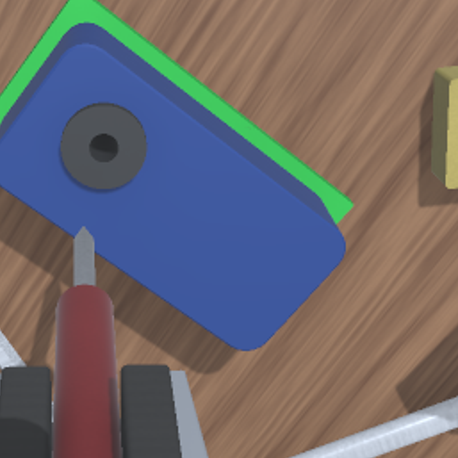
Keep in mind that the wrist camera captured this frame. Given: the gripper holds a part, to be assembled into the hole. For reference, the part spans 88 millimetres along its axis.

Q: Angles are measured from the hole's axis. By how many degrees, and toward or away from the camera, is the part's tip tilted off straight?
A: 5 degrees, toward the camera.

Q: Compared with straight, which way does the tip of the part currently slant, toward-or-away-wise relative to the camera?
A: Toward the camera

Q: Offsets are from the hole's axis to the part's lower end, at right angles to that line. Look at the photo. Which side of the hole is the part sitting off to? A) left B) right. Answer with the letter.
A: A

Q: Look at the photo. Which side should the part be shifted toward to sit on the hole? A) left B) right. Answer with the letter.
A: B

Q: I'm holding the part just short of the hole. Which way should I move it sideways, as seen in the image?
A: Right.

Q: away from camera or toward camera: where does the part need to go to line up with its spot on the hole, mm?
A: toward camera, 17.2 mm
